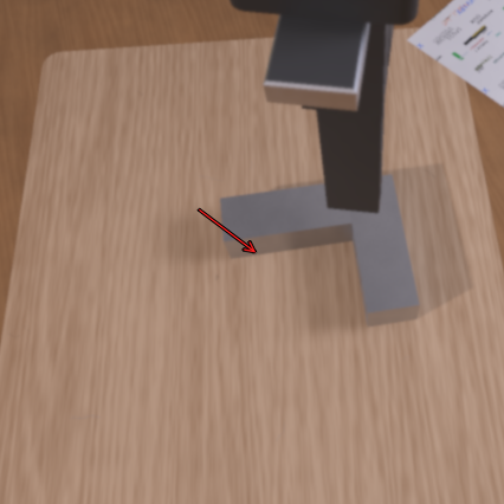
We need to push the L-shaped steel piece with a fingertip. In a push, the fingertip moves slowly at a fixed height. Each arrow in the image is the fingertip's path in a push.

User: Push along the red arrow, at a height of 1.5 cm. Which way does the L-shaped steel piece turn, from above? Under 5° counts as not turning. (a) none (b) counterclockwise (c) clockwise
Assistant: b
